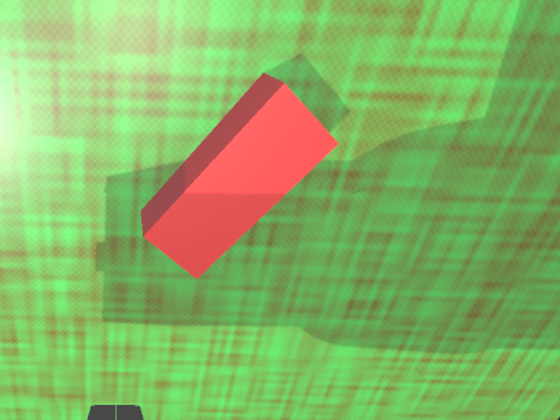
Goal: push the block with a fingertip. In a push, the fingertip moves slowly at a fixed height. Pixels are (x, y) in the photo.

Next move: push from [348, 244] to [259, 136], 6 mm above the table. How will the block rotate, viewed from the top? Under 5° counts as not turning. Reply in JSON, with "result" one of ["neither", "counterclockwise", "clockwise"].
{"result": "counterclockwise"}
